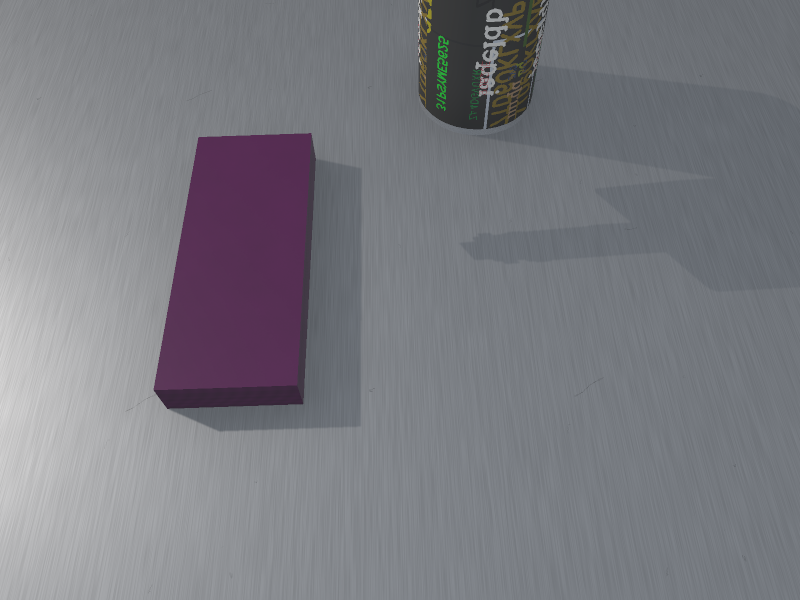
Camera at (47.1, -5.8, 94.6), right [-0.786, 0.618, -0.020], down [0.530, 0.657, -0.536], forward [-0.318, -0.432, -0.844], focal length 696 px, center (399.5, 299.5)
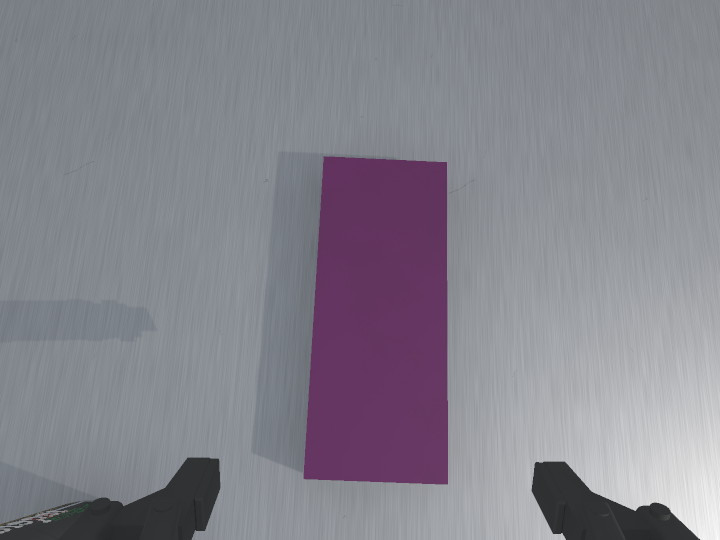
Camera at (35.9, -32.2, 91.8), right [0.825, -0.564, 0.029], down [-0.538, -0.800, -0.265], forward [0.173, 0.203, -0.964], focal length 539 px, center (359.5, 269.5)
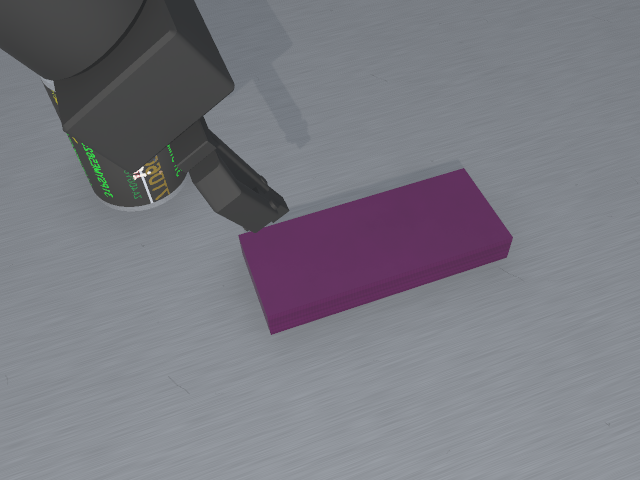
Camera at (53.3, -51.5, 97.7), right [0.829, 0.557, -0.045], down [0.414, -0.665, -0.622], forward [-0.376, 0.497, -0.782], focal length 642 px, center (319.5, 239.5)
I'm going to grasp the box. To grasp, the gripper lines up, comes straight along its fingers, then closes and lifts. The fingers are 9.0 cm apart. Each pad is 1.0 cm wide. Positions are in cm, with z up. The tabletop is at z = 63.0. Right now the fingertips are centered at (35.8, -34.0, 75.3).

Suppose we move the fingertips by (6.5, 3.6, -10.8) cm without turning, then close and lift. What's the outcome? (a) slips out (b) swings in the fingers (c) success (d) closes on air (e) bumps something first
e
